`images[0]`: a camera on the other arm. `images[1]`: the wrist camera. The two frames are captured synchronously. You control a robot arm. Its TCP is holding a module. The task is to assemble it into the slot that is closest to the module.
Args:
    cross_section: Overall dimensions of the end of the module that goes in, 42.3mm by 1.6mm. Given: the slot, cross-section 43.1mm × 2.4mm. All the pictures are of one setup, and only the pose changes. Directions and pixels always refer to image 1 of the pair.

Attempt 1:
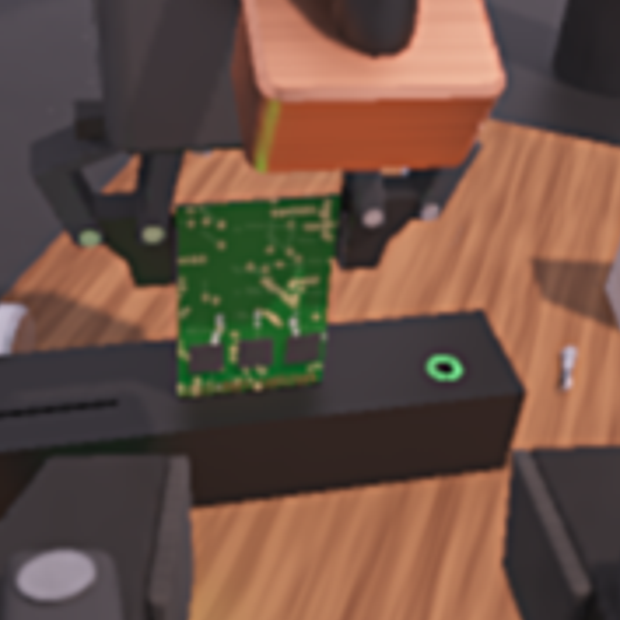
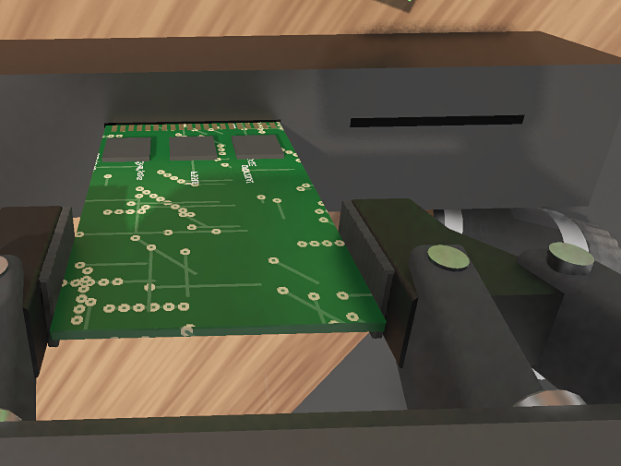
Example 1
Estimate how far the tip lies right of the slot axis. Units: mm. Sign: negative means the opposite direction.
0.0
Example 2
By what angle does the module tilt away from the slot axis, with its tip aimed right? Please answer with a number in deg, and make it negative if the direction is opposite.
0
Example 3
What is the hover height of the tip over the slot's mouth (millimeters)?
0.3 mm

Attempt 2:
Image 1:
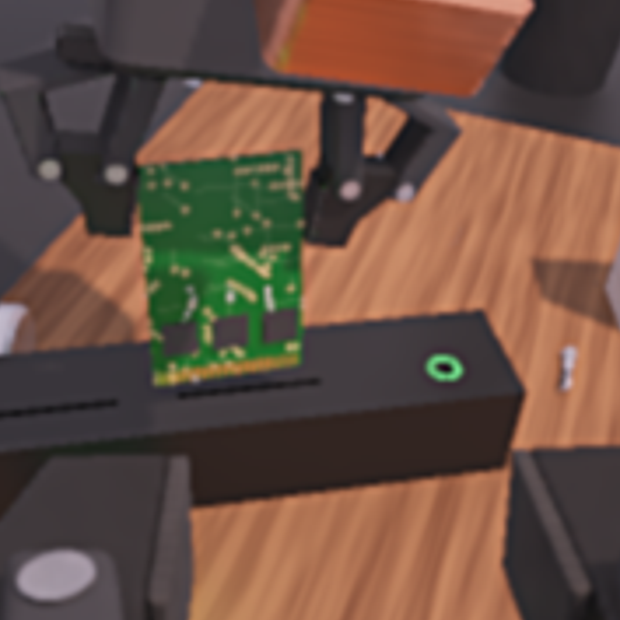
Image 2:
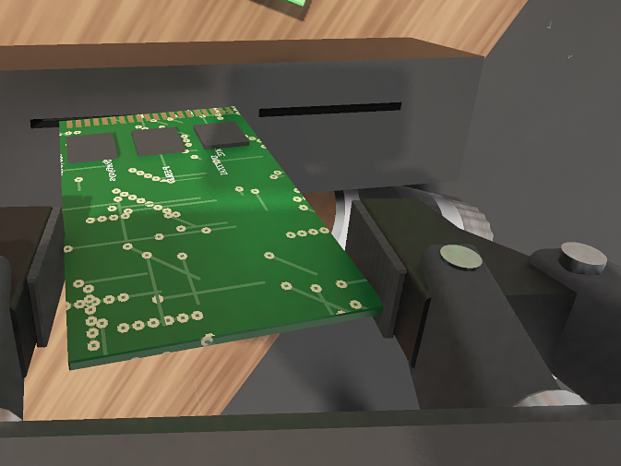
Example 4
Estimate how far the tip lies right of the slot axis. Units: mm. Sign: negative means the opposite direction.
-6.3
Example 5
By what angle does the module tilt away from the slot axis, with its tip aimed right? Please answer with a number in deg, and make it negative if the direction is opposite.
3
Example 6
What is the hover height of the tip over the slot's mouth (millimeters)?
11.0 mm

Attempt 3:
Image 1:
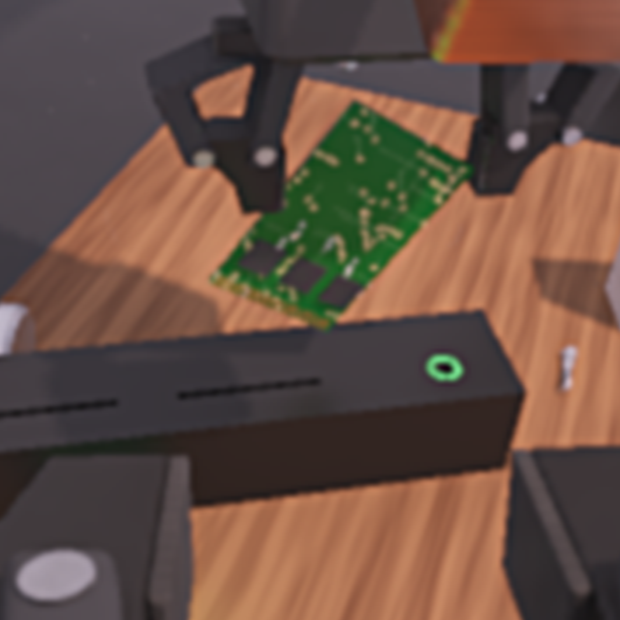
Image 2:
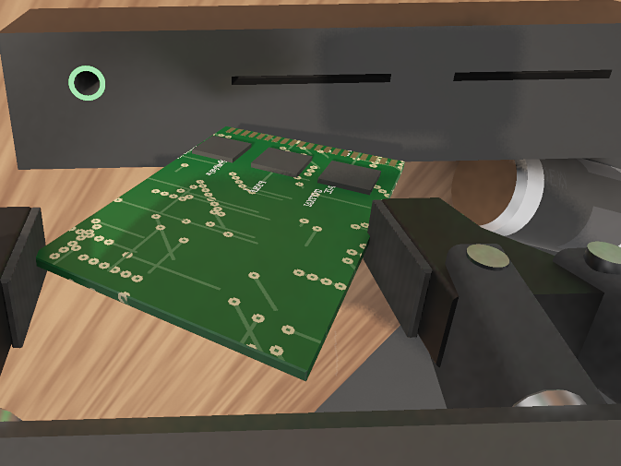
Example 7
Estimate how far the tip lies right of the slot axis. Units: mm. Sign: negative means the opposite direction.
4.4
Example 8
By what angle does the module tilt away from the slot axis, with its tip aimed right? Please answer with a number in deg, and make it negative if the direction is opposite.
-32
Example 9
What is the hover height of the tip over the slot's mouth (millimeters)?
23.7 mm

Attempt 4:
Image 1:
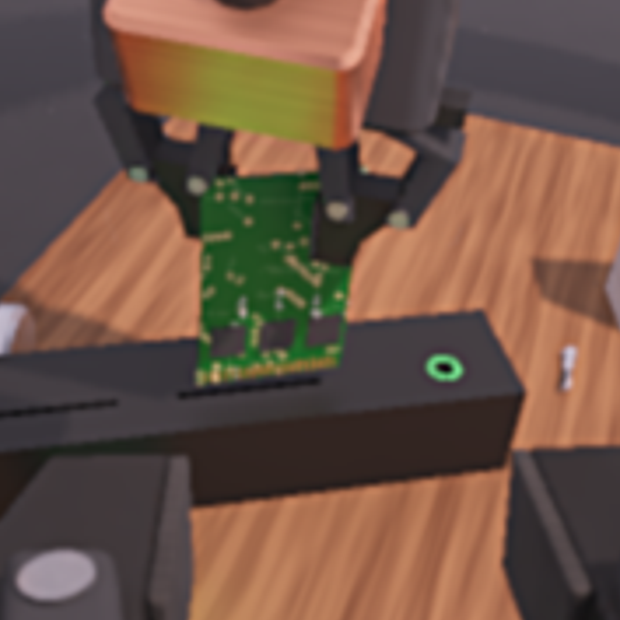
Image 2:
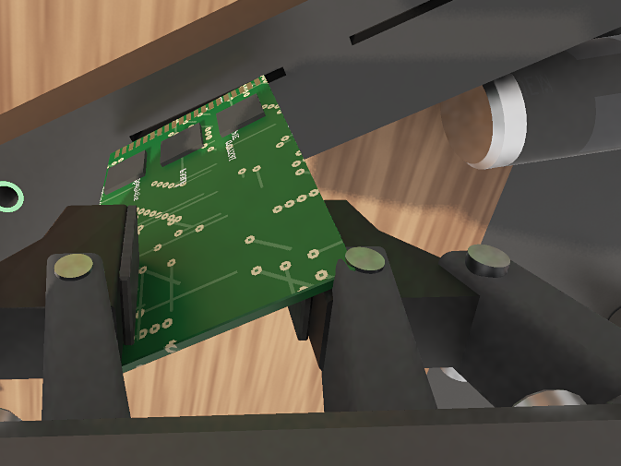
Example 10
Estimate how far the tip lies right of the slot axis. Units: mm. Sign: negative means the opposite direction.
5.3
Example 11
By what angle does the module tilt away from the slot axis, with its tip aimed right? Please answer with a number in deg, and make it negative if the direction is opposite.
-1
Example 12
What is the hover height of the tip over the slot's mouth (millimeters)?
7.7 mm

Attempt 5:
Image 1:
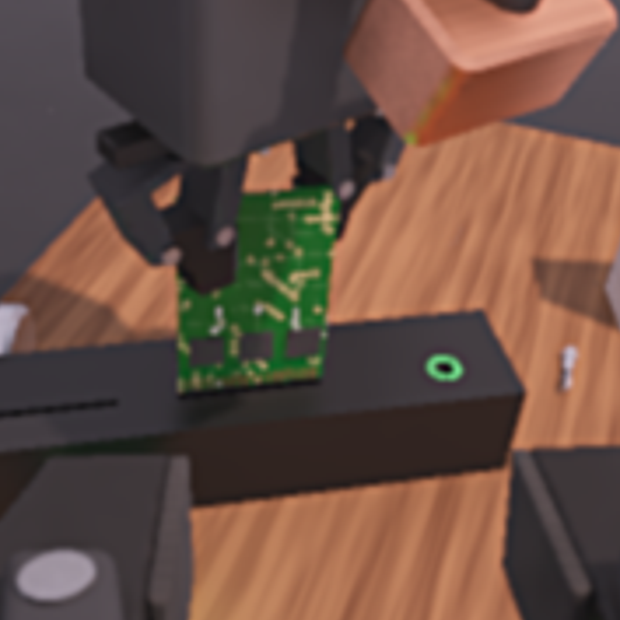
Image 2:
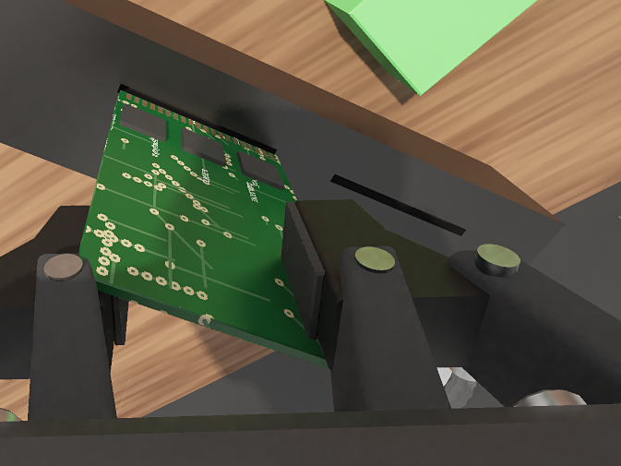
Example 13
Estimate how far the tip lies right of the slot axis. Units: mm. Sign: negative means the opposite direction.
0.0
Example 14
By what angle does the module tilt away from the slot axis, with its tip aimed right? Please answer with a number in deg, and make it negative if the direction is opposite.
0
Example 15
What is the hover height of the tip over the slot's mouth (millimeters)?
2.6 mm

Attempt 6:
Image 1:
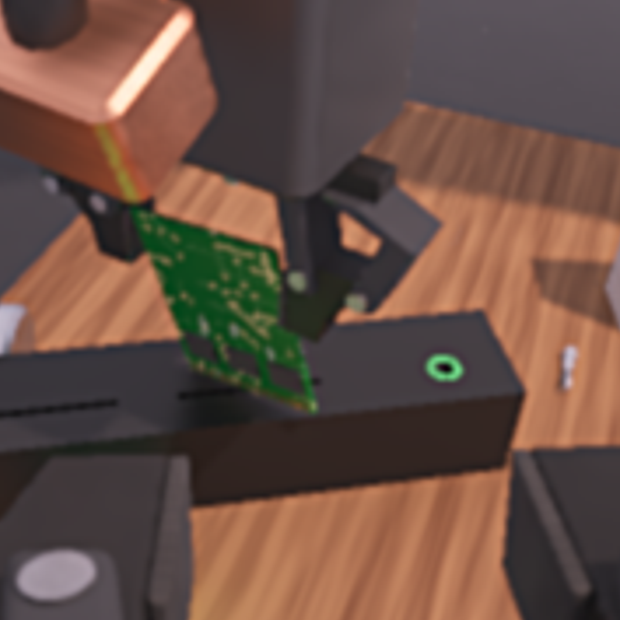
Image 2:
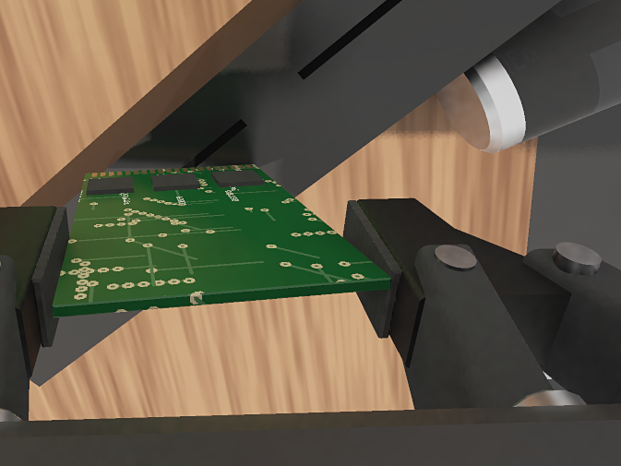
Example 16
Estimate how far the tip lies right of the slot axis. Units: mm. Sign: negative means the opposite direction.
0.5
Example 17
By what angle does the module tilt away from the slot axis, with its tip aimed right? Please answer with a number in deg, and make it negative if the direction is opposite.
12
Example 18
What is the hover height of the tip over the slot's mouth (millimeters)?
2.8 mm
